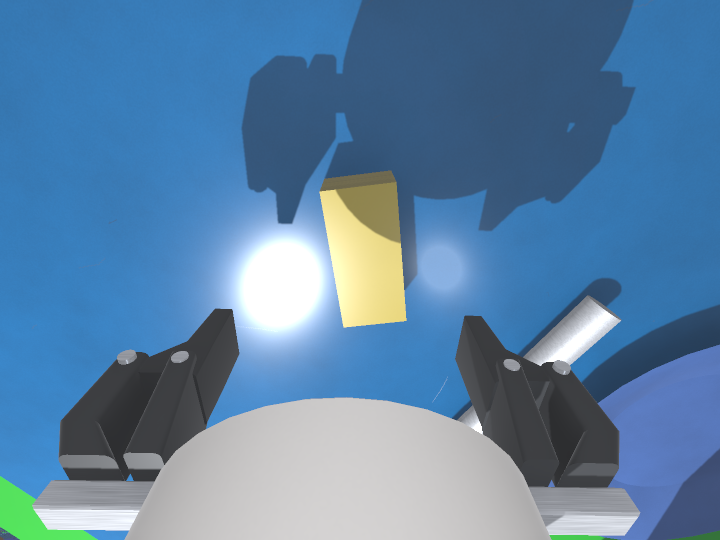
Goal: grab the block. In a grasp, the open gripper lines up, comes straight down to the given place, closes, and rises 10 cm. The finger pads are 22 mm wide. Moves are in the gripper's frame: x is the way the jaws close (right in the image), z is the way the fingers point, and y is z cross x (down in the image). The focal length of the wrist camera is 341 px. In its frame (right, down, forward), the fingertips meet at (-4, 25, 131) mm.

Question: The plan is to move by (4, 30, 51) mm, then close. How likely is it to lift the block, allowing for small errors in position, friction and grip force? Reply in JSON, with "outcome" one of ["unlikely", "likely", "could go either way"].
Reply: {"outcome": "unlikely"}

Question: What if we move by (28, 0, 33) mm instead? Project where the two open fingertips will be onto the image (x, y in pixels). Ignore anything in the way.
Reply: (318, 290) and (498, 295)

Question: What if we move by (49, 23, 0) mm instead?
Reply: (361, 380) and (564, 384)
